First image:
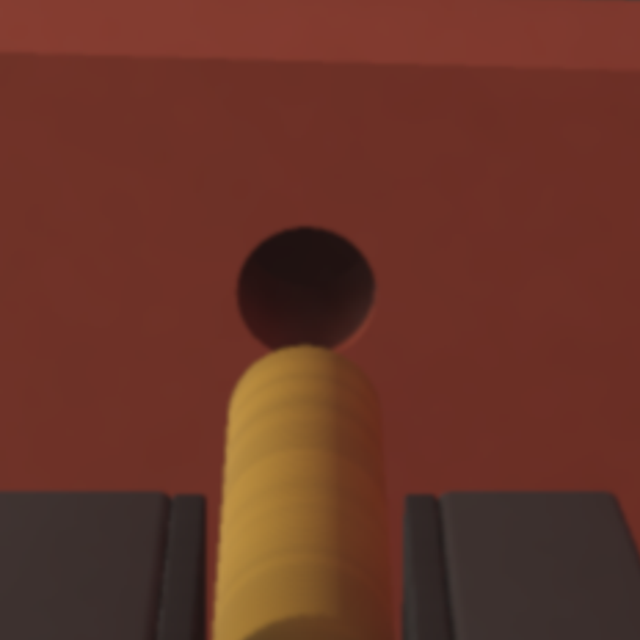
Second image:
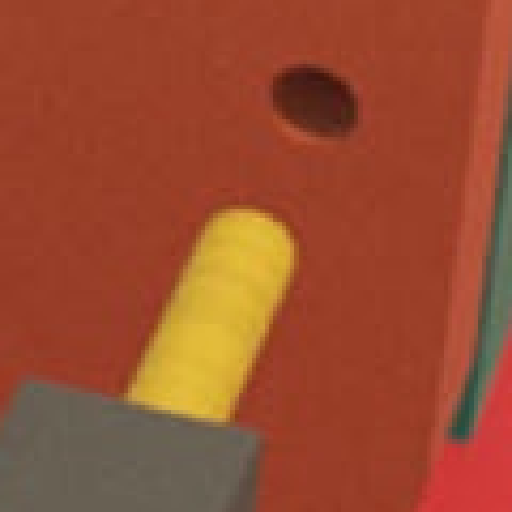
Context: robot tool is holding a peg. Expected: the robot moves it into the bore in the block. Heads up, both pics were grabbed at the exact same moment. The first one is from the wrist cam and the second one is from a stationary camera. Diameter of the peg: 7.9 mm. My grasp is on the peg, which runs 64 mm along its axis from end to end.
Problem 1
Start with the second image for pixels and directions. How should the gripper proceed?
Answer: It's lined up and straight, so slide it straight in.
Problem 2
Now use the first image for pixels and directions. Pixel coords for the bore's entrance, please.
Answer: (306, 293)
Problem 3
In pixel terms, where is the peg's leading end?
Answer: (305, 415)
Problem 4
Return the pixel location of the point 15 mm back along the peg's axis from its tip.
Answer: (305, 524)
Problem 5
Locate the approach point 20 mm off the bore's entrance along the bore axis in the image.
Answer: (306, 411)
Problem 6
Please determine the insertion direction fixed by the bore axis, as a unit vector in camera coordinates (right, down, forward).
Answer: [-0.09, -0.34, 0.94]
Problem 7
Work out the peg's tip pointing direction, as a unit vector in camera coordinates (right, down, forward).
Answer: [-0.09, -0.34, 0.94]
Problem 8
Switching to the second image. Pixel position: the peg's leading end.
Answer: (249, 246)
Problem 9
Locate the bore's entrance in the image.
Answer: (312, 105)
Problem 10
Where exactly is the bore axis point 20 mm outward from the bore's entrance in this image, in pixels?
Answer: (251, 241)
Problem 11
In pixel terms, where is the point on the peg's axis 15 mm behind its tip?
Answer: (199, 357)
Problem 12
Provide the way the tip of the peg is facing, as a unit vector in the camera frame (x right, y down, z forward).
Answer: [0.34, -0.54, 0.77]
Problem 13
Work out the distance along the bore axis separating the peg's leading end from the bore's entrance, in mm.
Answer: 20.7
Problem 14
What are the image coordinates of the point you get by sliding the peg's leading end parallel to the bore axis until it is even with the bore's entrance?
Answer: (313, 105)
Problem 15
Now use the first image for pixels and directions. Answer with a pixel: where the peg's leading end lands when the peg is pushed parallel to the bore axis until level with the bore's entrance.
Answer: (306, 292)
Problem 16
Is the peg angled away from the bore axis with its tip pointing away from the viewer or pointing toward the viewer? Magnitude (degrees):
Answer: 0°
